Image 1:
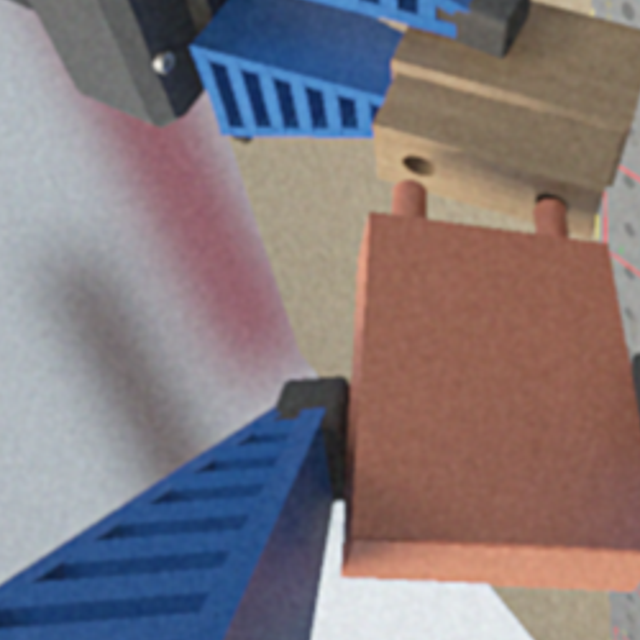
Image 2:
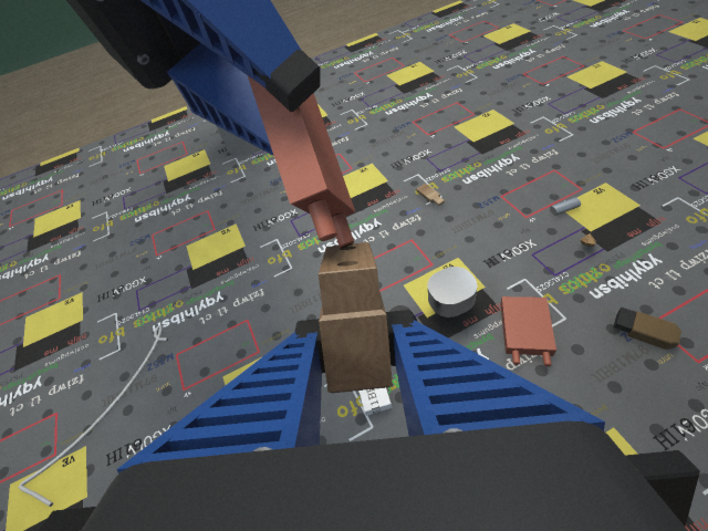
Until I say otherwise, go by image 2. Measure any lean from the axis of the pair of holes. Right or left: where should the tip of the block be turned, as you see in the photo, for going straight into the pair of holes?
left

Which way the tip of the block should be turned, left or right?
It should be turned to the left.

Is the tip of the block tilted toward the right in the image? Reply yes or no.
yes

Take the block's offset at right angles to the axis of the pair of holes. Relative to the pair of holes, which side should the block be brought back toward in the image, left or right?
Right

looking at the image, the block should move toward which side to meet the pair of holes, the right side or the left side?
the right side

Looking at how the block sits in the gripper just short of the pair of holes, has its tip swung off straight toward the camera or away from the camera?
Its tip has swung 20° toward the camera.

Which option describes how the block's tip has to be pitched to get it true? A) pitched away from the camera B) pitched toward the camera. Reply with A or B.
A

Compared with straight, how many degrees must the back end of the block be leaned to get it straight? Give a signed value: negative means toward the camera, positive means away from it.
-20°
